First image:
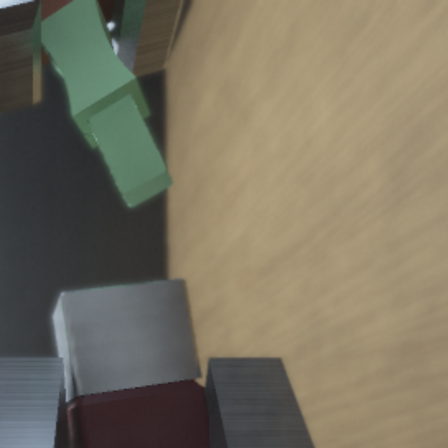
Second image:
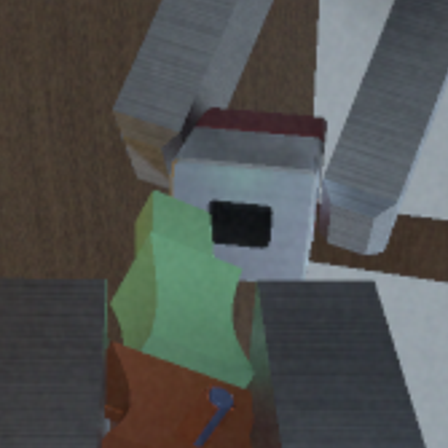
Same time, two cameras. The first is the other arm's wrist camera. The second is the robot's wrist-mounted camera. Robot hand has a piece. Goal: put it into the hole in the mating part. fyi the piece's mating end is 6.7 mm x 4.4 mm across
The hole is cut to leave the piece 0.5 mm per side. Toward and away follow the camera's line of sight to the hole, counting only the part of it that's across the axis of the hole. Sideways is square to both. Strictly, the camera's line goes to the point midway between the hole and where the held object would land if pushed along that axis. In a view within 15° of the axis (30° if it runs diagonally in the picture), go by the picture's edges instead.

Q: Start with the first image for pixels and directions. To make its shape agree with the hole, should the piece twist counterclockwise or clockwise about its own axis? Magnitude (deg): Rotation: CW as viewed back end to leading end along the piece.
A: 25° counterclockwise
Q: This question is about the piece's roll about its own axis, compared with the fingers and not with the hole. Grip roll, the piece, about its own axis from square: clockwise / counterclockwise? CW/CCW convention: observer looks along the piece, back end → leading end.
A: Clockwise
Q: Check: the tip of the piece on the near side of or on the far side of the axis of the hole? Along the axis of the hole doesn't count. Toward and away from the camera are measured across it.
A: Near side
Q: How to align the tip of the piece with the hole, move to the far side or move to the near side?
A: Far side
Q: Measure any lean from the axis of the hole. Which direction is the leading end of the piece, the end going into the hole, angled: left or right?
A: right
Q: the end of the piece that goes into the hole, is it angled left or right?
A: right
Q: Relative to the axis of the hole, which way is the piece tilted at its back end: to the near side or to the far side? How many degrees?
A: 8° to the far side
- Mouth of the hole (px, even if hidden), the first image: [115, 297]
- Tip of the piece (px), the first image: [148, 190]
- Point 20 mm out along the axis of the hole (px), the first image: [92, 156]
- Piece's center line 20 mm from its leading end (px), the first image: [90, 69]
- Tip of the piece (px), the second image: [172, 217]
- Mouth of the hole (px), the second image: [238, 224]
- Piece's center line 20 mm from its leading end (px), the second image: [177, 340]
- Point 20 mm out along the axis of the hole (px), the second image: [212, 298]
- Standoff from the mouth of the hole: 12 mm
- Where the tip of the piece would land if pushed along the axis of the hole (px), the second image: [193, 178]
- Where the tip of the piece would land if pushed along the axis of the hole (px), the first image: [163, 283]
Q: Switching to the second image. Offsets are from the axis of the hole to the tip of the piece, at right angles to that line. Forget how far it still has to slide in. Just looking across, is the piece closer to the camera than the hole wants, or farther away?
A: closer
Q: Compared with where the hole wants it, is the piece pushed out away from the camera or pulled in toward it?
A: Pulled in
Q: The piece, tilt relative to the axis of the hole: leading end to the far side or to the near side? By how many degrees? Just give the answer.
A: 6° to the near side
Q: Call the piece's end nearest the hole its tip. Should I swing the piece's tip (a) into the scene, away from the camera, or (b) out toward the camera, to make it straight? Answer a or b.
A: a
